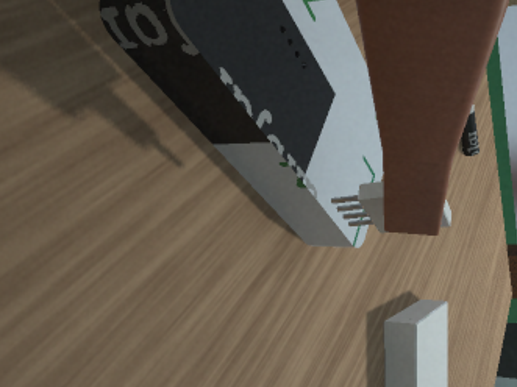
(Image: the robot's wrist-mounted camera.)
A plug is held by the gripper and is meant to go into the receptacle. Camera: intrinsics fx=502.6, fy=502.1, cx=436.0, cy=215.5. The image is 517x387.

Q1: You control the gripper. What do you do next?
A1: Swing the plug's back end 5.6° toward the bottom of the picture and 5.0° toward the viewer, pivoting on its tip. Move the plug 39.4 mm toward the top of the picture and 0.9 mm toward the viewer. Then slide it straight in.
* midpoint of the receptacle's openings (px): (294, 48)
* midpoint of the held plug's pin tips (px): (341, 212)
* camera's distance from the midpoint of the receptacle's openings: 12.9 cm
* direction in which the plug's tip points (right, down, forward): [-0.97, 0.10, 0.24]
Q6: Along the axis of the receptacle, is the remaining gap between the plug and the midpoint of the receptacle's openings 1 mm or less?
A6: no
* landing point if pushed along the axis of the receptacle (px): (310, 212)
